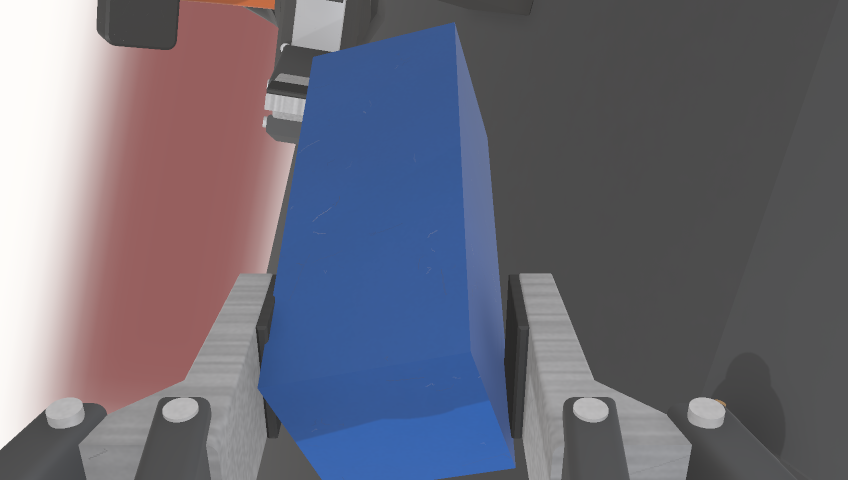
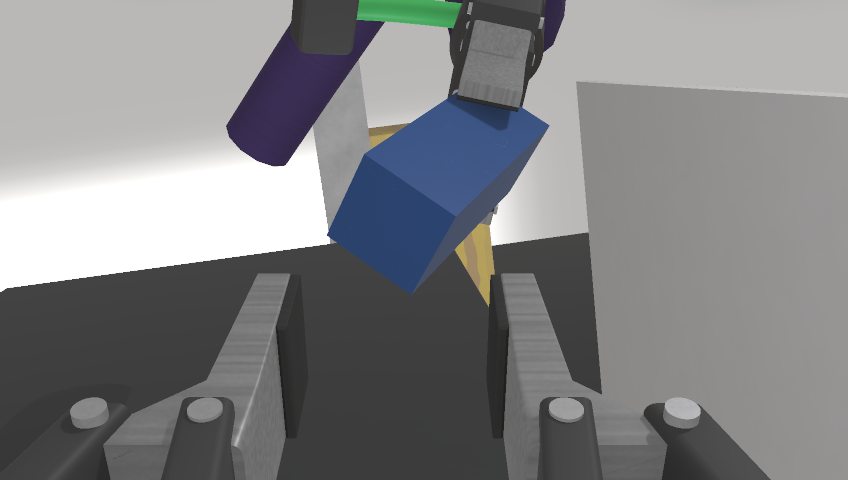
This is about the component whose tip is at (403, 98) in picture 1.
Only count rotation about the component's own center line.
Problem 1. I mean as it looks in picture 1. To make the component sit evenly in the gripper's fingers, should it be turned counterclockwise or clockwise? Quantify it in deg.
clockwise, 16 degrees
